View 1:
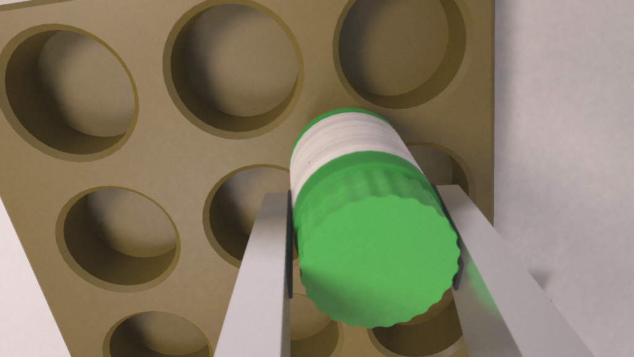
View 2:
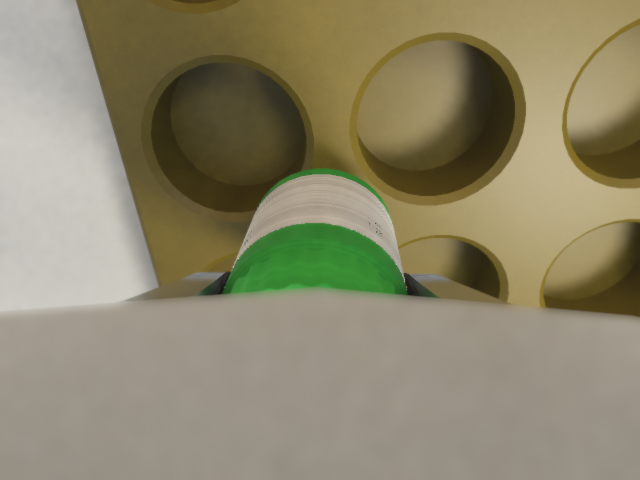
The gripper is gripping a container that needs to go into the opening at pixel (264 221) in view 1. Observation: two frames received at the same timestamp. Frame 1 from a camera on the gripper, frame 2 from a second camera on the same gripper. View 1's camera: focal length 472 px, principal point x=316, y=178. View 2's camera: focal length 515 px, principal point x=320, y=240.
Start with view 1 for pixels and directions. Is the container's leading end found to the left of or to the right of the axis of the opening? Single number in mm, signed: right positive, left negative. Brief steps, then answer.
Leading end at x=346, y=160, opening at x=264, y=221
Gap along the axis ≈ 9.8 mm
Pushed straight in, it lands at x=343, y=150
Its miss has a component of 78.9 px right
Scale that way ≈ 2.86 px/mm
Offset = 78.9 / 2.86 = 27.6 mm
So: 27.6
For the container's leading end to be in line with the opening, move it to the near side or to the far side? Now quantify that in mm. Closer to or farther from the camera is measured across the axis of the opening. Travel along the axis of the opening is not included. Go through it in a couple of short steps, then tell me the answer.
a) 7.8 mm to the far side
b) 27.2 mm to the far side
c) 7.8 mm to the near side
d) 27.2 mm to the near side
View 1: leading end at x=346, y=160, opening at x=264, y=221
View 2: leading end at x=322, y=232, opening at x=436, y=126
Let g be the gap along the axis, d the offset away from view 1's camera, and s the offset to the right in view 1
s ≈ 27.6 mm
In view 1 it looks -23.1 mm out along the axis: 0.47 g + 0.87 d - 0.15 s = -23.1
In view 2 it looks 4.8 mm out along the axis: 0.34 g - 0.69 d - 0.63 s = 4.8
Solving: g = 10.0 mm, d = -27.2 mm
So: b
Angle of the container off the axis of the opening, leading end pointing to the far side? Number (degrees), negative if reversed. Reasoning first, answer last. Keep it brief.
If it were straight, the container would be seen about 21° from end-on
It's seen about 25° from end-on
Its rear end leans 25 - 21 = 4° to the far side, so its leading end points to the near side
So: -4
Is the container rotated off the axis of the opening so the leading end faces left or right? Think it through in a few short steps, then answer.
Leading end at x=346, y=160
50 mm back along its center line: x=374, y=249
If it were straight, that would be at x=365, y=239
The difference has a component of 10.3 px right
At about 4.45 px/mm, that's 10.3 / 4.45 = 2.3 mm
Its rear end leans asin(2.3 / 50) = 3° that way, so its leading end points left
So: Left
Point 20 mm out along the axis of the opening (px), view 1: x=260, y=251
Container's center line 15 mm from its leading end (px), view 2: x=320, y=259
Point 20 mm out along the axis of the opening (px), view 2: x=455, y=151
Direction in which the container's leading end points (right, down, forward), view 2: [0.04, -0.42, 0.90]
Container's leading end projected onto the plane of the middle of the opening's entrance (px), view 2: x=322, y=216
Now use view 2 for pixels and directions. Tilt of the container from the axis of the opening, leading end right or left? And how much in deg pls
Right, 1°
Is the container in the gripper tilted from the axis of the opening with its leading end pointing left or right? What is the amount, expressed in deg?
Right, 1°
